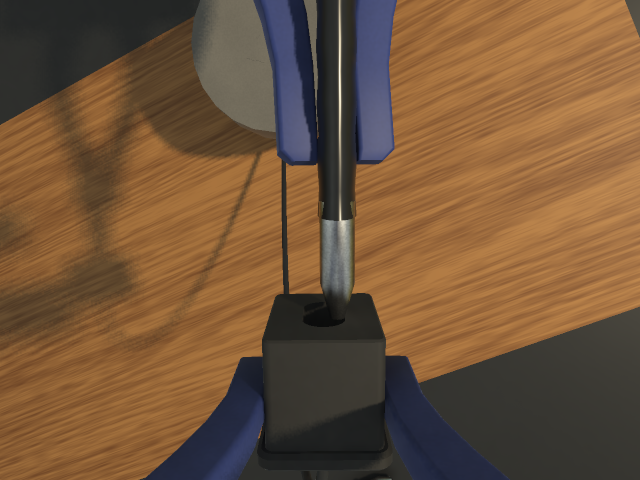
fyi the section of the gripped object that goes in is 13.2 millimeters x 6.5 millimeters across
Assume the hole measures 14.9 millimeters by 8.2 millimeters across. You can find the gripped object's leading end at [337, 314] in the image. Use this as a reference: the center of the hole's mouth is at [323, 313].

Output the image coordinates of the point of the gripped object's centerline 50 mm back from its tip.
[336, 43]
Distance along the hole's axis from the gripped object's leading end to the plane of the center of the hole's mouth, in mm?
0 mm
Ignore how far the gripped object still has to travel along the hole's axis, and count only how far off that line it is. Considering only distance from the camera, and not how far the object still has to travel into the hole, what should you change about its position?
Move it farther from the camera
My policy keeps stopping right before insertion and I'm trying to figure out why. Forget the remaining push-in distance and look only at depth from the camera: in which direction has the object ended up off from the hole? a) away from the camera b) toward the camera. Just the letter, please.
b
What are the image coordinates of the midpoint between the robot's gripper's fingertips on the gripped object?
[336, 162]
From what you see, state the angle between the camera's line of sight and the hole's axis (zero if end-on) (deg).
71 degrees
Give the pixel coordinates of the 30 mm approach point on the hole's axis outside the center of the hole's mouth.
[322, 159]
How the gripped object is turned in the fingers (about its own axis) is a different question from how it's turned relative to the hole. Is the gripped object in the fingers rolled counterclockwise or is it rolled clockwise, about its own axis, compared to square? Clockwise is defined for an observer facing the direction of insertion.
clockwise
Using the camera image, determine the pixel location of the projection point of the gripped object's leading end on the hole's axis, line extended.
[323, 312]
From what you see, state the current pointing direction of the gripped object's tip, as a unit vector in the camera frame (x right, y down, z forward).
[0.01, 0.98, 0.18]
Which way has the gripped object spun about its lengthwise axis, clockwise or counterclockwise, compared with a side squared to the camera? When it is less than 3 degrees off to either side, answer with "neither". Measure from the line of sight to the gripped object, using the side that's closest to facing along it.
neither
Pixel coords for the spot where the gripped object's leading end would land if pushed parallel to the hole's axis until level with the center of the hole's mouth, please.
[337, 315]
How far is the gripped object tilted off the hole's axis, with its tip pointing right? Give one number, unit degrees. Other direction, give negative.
0
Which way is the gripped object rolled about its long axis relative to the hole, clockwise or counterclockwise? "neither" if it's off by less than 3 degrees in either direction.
neither
